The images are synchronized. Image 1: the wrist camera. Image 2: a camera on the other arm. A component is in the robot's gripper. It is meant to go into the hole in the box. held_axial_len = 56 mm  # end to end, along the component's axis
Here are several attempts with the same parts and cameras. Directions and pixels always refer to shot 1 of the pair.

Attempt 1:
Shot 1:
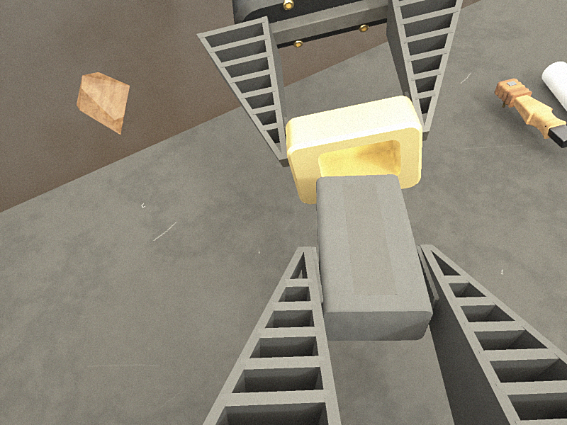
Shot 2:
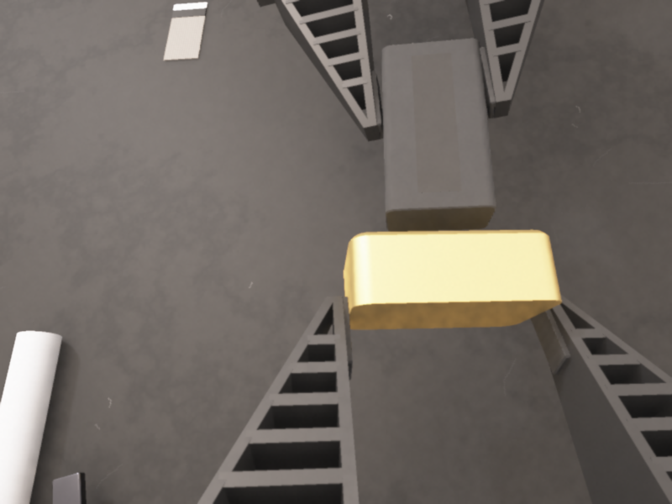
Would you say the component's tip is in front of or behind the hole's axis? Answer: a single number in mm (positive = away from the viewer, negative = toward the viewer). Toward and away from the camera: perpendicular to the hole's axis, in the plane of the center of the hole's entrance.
4
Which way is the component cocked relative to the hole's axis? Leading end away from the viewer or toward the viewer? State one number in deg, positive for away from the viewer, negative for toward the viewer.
2
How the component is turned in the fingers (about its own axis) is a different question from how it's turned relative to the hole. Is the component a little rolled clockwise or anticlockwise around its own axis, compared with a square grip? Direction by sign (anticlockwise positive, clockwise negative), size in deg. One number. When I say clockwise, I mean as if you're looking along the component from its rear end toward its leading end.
6
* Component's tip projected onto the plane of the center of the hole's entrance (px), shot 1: (352, 174)

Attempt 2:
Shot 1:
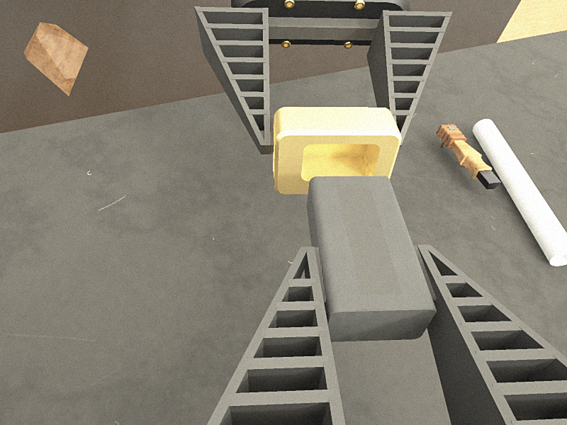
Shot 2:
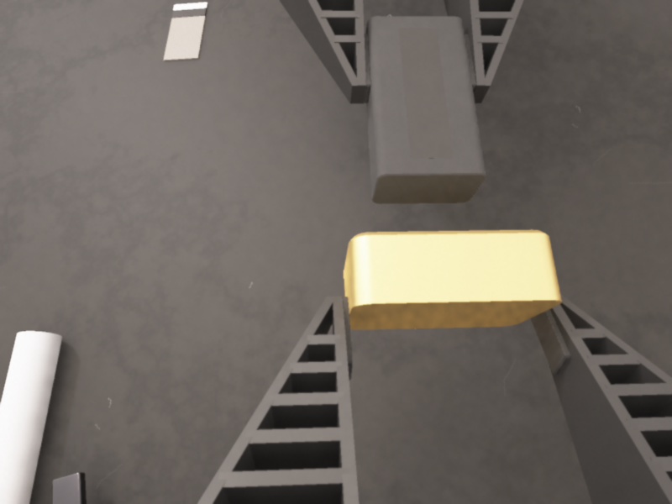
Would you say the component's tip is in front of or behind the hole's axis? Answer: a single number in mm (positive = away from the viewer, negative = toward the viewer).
0
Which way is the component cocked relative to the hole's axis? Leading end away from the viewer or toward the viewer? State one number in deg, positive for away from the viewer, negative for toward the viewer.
0
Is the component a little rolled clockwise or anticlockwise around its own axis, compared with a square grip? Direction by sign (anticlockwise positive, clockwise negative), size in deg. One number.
0
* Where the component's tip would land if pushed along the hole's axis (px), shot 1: (339, 163)
